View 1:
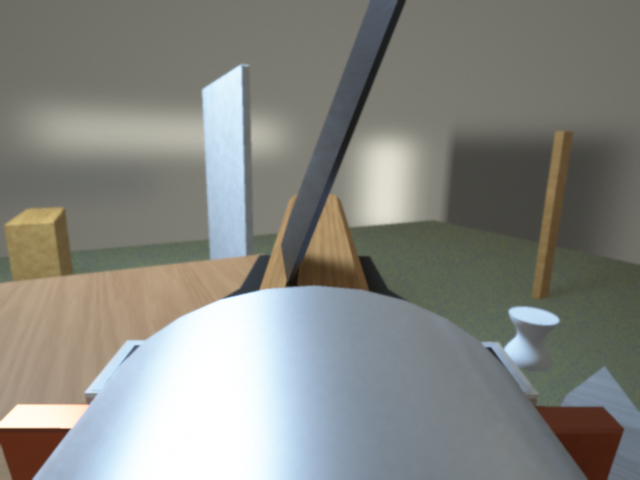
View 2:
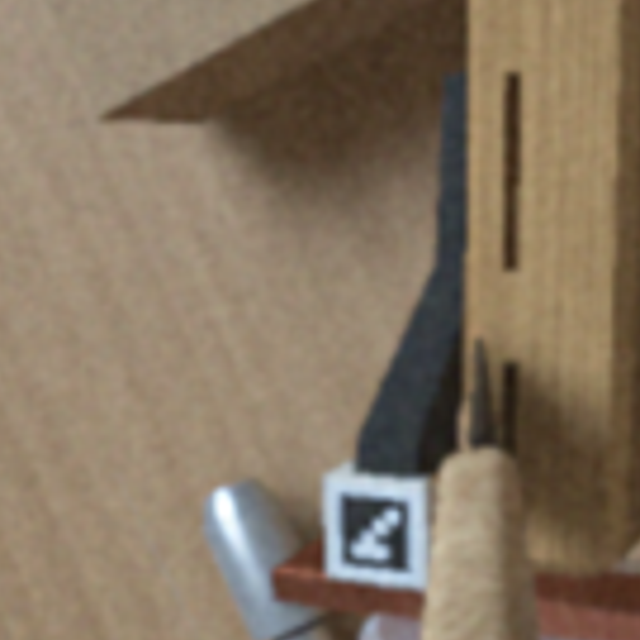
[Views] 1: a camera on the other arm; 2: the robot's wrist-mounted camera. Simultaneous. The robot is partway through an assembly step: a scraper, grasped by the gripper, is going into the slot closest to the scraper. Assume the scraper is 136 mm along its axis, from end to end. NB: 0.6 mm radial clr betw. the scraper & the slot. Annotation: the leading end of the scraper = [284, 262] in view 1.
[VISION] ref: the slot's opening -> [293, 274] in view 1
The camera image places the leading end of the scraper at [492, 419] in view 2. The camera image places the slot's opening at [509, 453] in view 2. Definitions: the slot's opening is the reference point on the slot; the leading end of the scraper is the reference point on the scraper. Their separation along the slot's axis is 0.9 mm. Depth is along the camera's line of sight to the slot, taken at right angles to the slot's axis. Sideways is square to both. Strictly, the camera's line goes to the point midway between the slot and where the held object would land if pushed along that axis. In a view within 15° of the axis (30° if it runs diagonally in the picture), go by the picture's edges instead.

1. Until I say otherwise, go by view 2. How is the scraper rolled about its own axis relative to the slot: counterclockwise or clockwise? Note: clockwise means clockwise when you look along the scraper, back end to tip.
counterclockwise
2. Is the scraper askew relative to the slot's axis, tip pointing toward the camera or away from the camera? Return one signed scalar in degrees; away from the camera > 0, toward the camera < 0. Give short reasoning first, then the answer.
Tip at [492, 419]
50 mm back along its center line: [491, 515]
If it were straight, that would be at [342, 506]
The difference has a component of 110.6 px toward the camera
At about 7.64 px/mm, that's 110.6 / 7.64 = 14.5 mm
Its back end leans asin(14.5 / 50) = 17° that way, so its tip points away from the camera
So: 17
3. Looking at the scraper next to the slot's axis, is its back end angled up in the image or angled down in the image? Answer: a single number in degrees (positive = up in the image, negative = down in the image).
-11
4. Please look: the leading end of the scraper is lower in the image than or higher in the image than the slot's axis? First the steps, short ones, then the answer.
Tip at [492, 419], slot at [509, 453]
Gap along the axis ≈ 0.9 mm
Pushed straight in, it lands at [494, 417]
Its miss has a component of 37.7 px up in the image
Scale that way ≈ 7.1 px/mm
Offset = 37.7 / 7.1 = 5.3 mm
So: higher
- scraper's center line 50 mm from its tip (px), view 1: [366, 49]
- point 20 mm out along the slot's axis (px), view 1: [292, 186]
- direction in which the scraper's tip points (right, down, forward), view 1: [-0.36, 0.89, 0.27]
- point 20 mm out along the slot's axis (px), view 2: [457, 486]
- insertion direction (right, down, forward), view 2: [0.36, -0.30, 0.88]
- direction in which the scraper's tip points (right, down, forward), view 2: [0.01, -0.32, 0.95]
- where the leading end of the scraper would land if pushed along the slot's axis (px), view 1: [285, 266]
